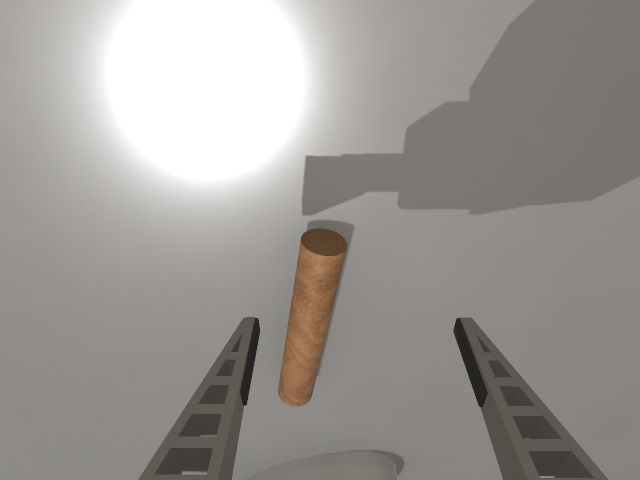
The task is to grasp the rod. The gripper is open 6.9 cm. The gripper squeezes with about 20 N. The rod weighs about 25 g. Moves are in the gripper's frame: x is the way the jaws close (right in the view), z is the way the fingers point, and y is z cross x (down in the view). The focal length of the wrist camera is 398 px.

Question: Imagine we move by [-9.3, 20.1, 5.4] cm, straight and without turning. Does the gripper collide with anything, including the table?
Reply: No.
